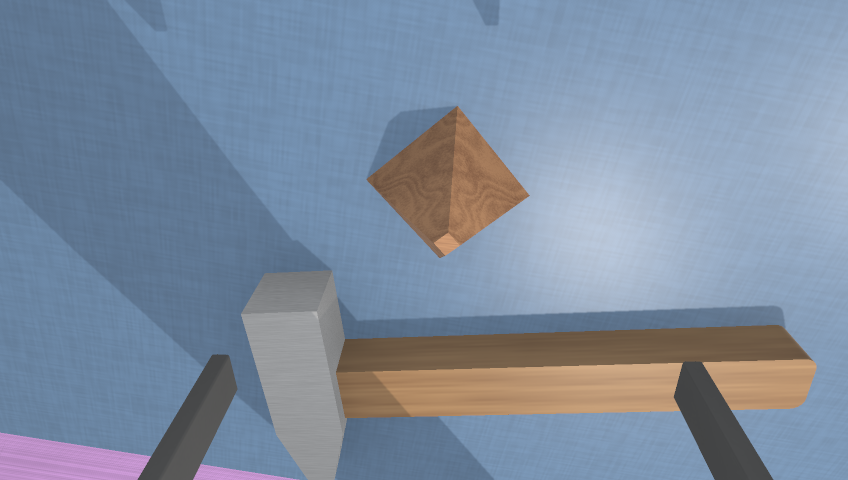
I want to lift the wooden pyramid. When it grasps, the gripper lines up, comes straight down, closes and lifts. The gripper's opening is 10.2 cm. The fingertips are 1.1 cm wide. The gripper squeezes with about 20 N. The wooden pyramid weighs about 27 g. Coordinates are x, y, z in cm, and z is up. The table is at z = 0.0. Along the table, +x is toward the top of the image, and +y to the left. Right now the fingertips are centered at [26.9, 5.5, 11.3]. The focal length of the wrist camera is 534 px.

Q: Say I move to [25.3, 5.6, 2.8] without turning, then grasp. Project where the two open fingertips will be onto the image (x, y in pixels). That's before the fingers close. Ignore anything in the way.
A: [318, 253] and [583, 254]

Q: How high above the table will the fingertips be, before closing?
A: 2.8 cm

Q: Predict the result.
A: It slips out as the fingers close.

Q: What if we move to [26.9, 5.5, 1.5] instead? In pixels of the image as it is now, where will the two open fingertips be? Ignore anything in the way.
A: [323, 201] and [583, 201]

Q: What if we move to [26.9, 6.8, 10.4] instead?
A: [198, 343] and [609, 349]
